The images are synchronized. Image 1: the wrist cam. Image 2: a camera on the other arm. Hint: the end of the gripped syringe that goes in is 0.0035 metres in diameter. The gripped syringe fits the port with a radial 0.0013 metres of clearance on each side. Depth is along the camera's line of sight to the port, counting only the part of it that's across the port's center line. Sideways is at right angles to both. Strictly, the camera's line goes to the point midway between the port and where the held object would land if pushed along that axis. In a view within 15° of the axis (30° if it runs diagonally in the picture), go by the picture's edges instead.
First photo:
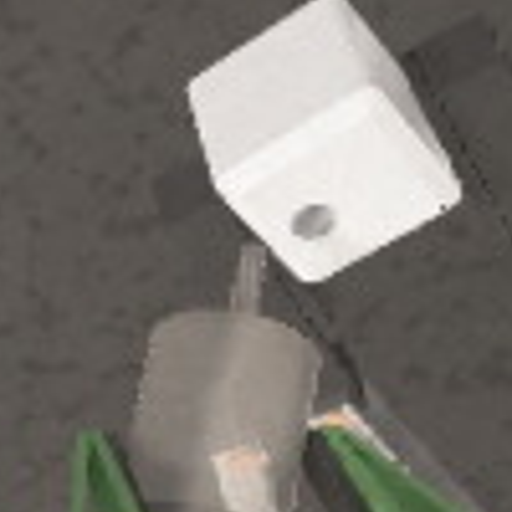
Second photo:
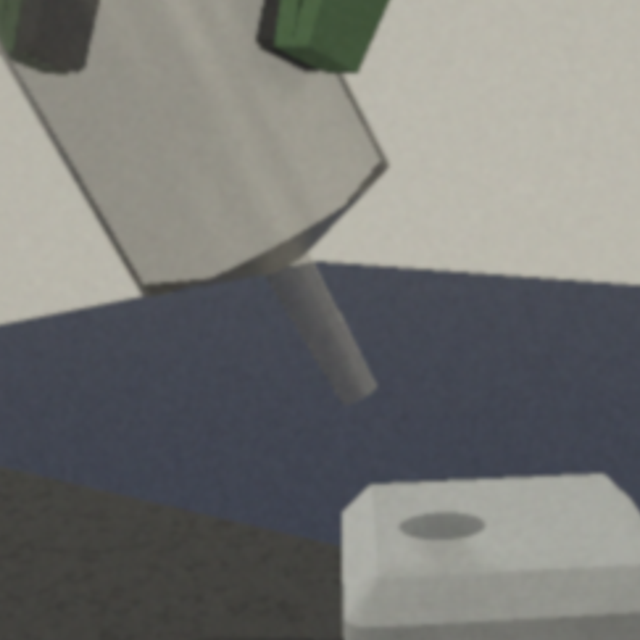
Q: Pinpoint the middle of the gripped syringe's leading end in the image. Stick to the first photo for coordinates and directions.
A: [255, 249]
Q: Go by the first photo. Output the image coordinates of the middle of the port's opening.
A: [314, 221]
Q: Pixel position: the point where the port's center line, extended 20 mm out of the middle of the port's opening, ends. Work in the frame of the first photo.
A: [350, 330]
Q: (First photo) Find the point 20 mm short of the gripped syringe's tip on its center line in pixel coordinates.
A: [226, 390]
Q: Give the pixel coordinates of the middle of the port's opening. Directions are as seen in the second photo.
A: [442, 525]
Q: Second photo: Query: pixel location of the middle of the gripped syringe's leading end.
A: [359, 394]
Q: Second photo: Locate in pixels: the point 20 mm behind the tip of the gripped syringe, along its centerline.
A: [226, 155]
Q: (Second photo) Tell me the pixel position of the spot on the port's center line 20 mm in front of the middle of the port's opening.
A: [435, 244]
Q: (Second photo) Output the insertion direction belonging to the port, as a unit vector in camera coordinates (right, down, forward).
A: [0.01, 0.98, 0.21]
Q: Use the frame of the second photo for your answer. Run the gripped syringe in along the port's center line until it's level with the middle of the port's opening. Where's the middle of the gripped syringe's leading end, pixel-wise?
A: [362, 494]
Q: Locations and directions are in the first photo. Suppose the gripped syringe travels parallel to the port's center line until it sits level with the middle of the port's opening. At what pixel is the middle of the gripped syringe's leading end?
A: [243, 208]
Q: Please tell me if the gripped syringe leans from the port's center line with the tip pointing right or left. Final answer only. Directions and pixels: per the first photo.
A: right
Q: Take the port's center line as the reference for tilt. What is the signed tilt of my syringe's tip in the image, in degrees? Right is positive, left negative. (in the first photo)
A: 23°
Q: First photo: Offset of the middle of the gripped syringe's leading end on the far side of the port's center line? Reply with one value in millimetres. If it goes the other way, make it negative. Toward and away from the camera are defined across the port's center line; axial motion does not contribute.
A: -6.2
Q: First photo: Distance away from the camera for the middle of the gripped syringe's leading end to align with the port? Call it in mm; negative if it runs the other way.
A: 6.2
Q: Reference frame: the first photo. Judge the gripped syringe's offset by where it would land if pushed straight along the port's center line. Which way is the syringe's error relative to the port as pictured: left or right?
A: Left
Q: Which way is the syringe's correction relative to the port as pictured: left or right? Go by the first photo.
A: Right
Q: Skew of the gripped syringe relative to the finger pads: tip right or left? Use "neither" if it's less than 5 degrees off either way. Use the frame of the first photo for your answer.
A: right
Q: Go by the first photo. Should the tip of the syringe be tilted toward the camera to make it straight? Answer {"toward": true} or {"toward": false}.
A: {"toward": false}
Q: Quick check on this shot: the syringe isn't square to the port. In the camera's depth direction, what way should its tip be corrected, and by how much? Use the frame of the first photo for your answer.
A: Away from the camera, 12°
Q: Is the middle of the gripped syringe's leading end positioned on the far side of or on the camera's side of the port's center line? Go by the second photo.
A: far side
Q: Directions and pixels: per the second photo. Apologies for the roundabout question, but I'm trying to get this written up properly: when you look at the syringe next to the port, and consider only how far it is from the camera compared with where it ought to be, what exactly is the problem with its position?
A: It's too far from the camera
